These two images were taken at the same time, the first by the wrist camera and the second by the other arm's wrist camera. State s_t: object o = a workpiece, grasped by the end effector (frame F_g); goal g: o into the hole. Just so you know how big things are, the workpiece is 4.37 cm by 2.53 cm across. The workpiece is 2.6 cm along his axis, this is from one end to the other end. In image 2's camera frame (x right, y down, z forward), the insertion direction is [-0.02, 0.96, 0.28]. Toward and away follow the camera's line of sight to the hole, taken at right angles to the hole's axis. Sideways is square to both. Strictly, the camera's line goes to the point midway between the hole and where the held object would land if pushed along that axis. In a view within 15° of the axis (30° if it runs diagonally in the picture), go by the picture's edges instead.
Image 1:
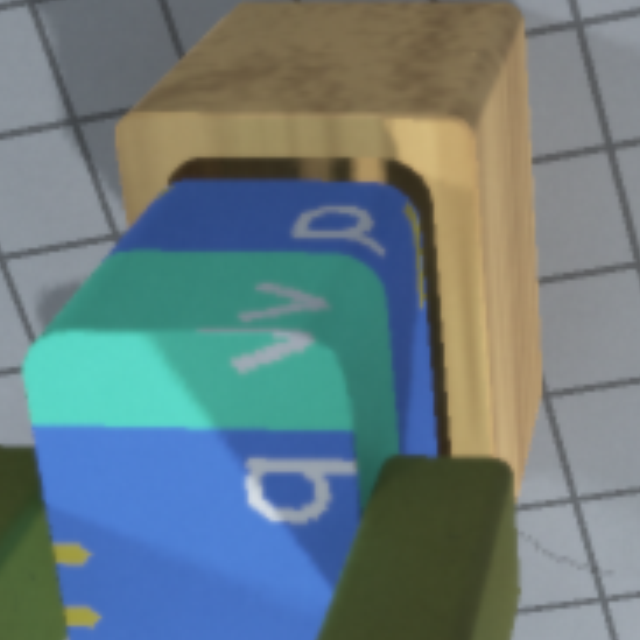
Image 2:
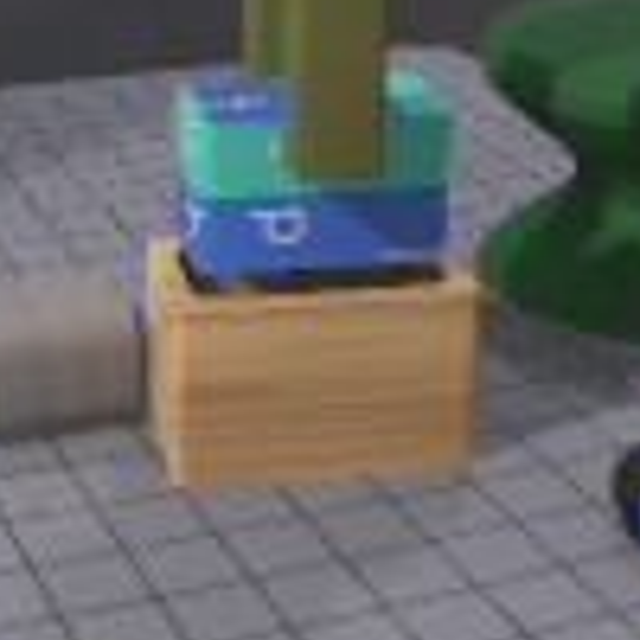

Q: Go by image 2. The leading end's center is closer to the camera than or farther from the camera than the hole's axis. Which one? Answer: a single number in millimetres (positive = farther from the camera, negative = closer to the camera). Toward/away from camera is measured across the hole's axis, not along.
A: 0.0
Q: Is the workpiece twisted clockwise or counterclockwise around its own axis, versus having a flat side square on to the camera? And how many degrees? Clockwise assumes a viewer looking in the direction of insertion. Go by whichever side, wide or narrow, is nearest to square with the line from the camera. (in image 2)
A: counterclockwise, 12 degrees
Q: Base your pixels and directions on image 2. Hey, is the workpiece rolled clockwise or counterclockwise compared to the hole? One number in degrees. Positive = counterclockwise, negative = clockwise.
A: 0
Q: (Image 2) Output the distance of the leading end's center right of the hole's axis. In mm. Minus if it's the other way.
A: 0.0
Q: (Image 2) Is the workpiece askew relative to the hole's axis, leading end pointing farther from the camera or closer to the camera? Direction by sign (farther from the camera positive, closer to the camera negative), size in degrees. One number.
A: 0
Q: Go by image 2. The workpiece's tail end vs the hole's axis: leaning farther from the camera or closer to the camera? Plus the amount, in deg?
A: 0 degrees
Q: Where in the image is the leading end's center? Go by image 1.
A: (302, 386)
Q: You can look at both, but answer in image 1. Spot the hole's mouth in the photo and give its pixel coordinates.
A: (314, 363)
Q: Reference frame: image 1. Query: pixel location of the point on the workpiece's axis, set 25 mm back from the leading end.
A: (214, 566)
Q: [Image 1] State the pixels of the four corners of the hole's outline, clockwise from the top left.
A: (159, 156), (429, 158), (458, 554), (211, 547)
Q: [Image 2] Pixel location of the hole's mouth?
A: (309, 263)
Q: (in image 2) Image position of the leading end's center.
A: (309, 242)
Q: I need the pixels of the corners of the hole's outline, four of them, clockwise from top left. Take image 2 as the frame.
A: (171, 245), (413, 230), (453, 283), (194, 300)
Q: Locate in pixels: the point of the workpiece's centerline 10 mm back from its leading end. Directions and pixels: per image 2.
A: (310, 187)
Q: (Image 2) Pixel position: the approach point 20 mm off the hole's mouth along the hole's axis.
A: (311, 154)
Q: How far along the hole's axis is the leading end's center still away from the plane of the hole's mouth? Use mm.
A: 4.0 mm
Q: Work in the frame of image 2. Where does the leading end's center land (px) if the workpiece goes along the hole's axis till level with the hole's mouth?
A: (309, 263)
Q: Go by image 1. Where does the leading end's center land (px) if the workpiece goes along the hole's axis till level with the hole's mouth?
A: (314, 363)
